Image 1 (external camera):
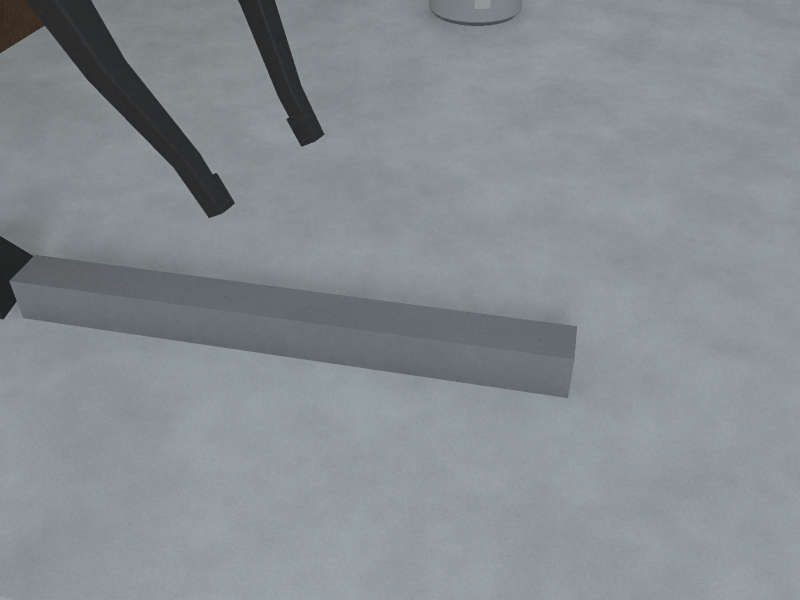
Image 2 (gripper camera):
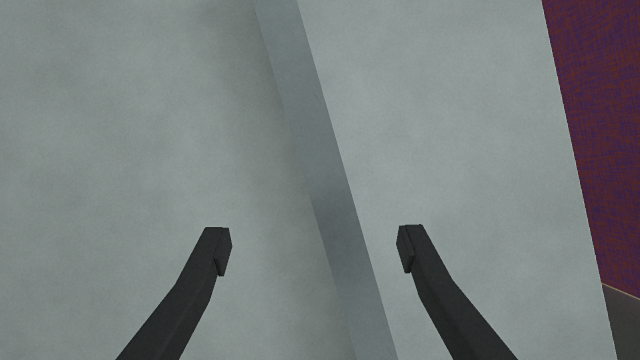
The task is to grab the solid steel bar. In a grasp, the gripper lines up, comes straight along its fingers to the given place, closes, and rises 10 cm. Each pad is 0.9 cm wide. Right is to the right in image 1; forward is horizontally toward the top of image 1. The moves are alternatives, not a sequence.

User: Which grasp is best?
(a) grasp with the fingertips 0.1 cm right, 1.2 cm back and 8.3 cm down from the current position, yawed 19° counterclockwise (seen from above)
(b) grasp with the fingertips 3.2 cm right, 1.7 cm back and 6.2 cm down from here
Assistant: (a)

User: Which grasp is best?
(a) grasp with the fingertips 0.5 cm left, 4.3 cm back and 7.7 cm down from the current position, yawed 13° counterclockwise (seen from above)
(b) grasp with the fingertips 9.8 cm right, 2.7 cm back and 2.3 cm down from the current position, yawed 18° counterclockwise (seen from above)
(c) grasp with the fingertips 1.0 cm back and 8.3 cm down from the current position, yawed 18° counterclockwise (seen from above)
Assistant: (c)

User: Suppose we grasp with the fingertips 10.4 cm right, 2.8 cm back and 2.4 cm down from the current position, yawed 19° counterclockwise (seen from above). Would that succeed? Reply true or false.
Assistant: false

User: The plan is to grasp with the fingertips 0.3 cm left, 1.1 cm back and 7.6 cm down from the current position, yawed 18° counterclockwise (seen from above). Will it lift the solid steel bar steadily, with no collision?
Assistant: Yes.

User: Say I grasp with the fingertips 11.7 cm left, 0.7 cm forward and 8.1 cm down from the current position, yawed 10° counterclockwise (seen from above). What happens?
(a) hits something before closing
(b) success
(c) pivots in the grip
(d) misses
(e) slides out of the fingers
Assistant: c

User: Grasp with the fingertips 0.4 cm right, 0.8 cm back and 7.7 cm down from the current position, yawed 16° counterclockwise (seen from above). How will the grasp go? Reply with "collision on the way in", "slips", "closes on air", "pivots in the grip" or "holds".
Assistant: holds

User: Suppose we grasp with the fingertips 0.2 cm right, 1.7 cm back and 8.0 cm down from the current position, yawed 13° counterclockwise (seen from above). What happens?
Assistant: It's held firmly, and lifts cleanly.

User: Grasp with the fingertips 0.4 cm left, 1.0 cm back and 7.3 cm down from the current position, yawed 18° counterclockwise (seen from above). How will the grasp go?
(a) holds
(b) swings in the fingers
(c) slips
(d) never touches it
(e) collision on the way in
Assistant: a
